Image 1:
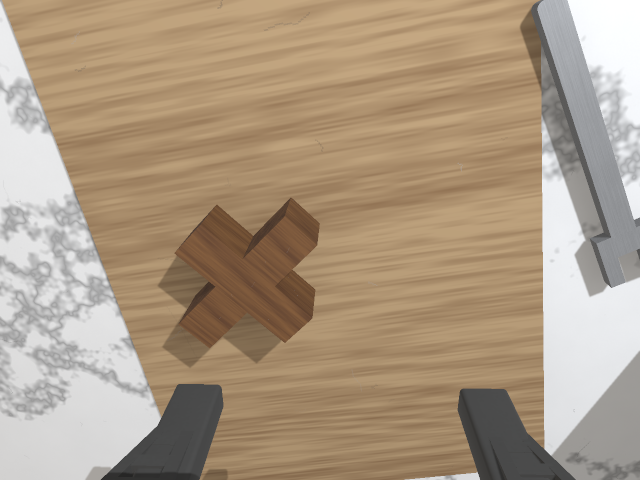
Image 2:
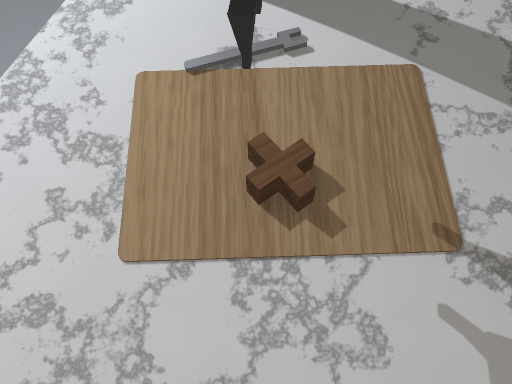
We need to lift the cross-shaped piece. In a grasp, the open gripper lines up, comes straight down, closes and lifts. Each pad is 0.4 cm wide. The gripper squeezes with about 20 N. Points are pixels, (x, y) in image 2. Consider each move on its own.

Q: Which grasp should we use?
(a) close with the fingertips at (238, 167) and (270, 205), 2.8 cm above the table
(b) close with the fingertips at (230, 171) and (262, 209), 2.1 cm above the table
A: (a)

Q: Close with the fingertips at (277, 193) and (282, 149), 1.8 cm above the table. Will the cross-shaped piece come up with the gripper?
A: Yes

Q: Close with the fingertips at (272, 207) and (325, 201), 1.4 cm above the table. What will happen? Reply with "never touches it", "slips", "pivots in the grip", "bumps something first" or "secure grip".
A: slips

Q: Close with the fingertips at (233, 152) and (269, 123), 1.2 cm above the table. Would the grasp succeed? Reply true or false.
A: false

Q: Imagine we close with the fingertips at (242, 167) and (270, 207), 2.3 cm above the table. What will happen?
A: It's held firmly, and lifts cleanly.

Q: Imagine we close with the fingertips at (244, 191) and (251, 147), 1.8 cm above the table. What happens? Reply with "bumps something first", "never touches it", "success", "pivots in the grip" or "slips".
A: bumps something first

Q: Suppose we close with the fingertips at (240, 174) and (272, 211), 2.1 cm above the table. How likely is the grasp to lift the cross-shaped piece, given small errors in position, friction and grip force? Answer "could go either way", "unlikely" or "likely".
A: could go either way

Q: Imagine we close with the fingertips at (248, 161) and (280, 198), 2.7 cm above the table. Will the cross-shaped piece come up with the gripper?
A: Yes.

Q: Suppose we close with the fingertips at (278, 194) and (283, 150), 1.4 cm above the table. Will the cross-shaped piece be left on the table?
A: No

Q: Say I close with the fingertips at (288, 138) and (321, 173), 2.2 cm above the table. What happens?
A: It's held firmly, and lifts cleanly.
